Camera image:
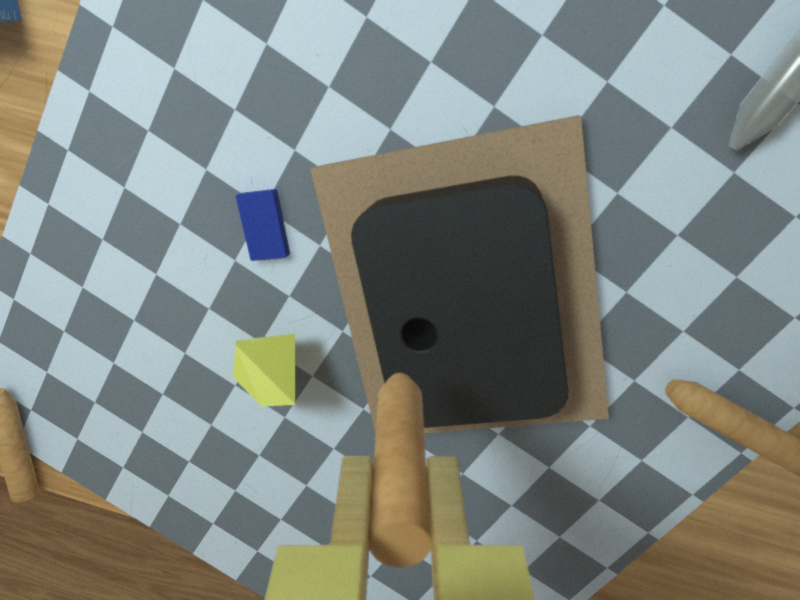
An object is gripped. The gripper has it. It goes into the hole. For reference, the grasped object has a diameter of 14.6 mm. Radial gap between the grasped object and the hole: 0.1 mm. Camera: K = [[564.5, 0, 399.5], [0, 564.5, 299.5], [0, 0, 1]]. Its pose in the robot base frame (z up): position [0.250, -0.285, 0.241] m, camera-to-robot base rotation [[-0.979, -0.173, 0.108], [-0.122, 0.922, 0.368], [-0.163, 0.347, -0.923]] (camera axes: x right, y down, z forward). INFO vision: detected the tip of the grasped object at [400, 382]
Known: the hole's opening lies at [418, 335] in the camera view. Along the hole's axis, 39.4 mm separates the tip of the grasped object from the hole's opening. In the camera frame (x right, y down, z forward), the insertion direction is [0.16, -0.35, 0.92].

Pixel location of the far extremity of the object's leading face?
[397, 391]
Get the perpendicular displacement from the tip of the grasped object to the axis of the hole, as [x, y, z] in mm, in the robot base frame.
[-1.3, -0.6, 0.0]
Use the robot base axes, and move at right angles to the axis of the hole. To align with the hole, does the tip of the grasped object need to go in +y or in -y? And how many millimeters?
-y, 0.6 mm
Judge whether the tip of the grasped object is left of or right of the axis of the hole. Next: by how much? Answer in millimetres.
left, 1.2 mm
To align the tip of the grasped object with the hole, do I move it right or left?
right
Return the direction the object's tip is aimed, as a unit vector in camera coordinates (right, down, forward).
[0.00, -0.42, 0.91]
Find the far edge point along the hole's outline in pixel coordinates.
[413, 350]
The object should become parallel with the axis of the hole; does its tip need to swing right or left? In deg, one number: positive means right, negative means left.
+10.1
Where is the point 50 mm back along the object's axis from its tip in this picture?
[400, 485]
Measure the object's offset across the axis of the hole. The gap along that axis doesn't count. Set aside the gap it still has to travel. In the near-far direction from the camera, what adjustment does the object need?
Move it nearer the camera.
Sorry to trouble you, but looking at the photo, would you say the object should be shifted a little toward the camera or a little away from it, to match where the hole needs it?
toward
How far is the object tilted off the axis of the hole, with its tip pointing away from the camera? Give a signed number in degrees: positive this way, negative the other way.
-1.3
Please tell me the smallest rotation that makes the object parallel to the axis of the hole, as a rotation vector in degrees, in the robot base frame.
[3, 10, 0]
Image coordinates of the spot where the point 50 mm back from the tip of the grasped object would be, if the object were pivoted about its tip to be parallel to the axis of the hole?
[369, 473]
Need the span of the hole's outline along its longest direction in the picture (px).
36 px
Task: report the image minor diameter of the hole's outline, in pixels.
32 px
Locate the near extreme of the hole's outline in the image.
[424, 319]
